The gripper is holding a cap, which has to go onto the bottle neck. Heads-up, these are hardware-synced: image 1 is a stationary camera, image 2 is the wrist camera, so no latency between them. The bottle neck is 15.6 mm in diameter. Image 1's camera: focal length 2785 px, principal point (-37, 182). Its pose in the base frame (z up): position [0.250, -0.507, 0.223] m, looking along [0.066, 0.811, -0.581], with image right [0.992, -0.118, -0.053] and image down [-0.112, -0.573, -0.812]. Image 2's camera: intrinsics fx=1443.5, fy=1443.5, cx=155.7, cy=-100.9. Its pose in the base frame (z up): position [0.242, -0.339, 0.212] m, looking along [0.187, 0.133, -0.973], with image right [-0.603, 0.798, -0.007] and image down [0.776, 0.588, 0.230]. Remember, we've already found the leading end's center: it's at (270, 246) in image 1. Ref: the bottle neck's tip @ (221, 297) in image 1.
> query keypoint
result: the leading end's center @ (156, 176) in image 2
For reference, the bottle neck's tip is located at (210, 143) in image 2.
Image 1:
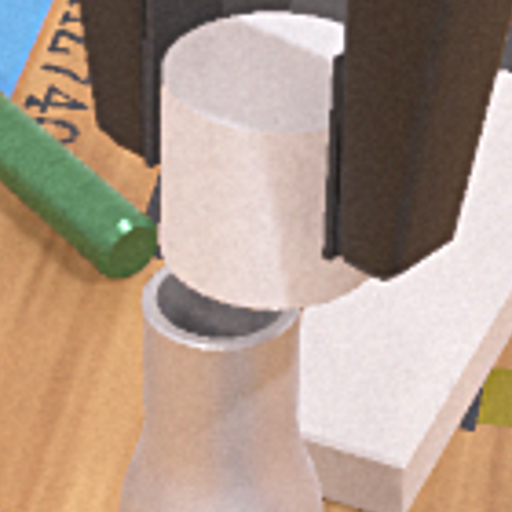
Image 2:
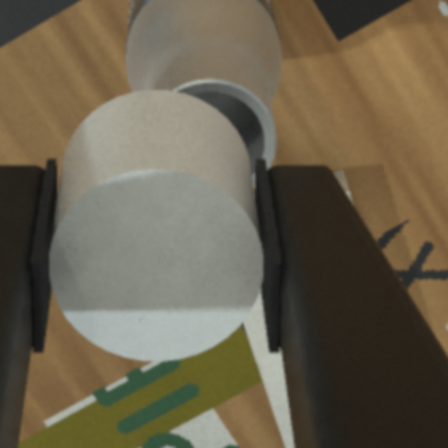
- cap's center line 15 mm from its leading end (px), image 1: (275, 112)
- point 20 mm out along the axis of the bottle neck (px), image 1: (221, 129)
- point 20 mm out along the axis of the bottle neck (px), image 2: (215, 219)
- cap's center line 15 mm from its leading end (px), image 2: (156, 244)
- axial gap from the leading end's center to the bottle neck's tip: 9.4 mm
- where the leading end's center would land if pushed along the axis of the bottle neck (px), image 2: (156, 143)
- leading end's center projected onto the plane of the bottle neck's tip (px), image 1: (269, 324)
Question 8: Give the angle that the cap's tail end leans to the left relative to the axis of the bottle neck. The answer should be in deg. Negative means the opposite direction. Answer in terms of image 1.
-1
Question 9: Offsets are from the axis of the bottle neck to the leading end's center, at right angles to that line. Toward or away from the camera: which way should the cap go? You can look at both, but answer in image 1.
Away from the camera
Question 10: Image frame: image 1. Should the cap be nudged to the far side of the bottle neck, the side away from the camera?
Yes
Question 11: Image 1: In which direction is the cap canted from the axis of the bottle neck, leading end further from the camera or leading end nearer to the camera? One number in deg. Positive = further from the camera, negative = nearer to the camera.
-2
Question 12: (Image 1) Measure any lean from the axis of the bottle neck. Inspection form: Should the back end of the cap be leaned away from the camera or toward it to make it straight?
The back end should be leaned 2° toward the camera.
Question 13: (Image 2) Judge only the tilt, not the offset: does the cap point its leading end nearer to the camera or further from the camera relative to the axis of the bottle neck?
nearer
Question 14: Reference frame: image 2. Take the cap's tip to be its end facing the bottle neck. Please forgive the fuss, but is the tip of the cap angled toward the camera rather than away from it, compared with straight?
Yes
